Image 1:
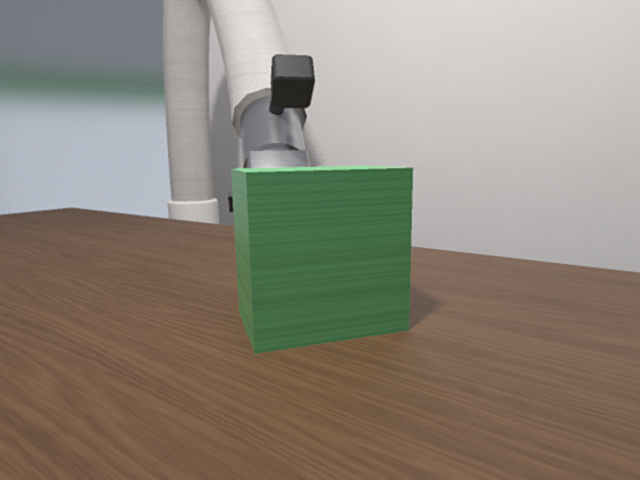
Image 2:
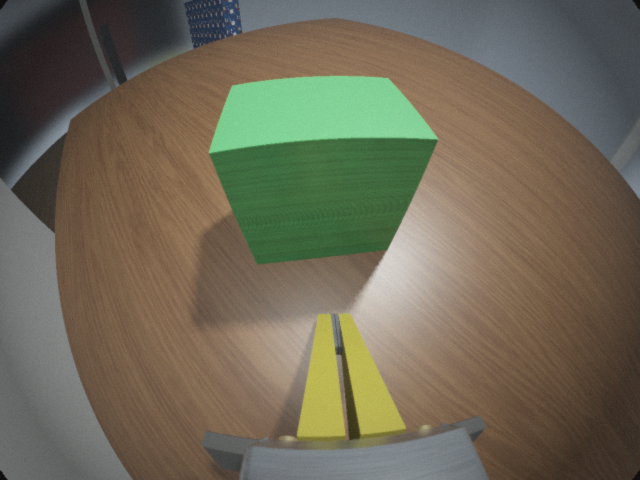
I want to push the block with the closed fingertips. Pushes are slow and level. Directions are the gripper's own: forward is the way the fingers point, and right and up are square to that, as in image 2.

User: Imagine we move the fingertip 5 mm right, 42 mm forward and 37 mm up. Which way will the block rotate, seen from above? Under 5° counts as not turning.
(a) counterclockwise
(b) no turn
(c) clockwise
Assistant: a

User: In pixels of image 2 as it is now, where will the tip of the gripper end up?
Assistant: [339, 233]

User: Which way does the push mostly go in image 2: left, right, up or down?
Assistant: up

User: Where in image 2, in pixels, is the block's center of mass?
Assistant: [318, 172]
